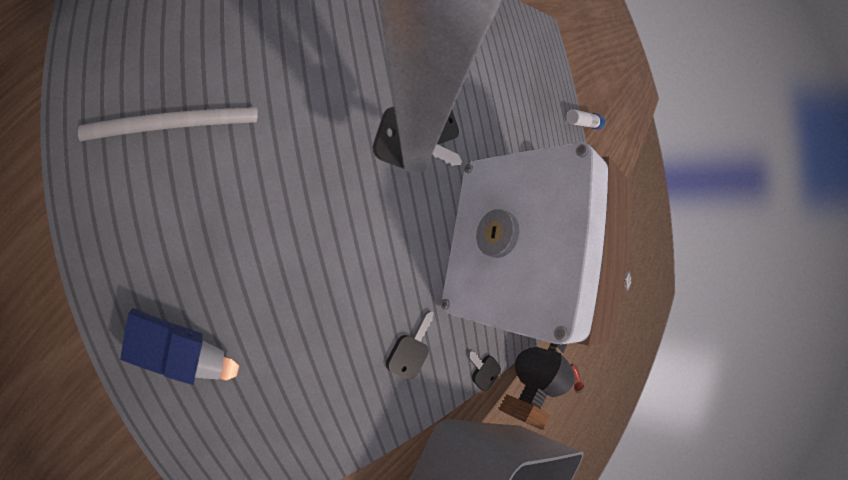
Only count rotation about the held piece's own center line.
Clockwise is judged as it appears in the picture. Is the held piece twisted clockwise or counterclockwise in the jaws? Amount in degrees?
31° clockwise
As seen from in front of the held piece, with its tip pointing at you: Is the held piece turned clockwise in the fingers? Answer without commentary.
no
